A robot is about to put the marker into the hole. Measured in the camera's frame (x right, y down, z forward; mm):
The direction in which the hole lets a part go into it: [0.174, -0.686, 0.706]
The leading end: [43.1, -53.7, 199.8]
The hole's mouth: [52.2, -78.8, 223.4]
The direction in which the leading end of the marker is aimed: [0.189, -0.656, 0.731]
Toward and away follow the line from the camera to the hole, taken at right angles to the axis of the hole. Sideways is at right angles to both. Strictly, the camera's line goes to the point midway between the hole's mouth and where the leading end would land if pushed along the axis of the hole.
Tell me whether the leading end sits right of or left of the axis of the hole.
Left

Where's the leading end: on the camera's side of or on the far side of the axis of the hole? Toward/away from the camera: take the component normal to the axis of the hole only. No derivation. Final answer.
Far side

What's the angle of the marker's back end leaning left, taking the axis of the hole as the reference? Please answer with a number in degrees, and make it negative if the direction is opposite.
+1

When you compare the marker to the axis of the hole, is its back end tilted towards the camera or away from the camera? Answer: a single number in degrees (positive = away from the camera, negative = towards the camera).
-2
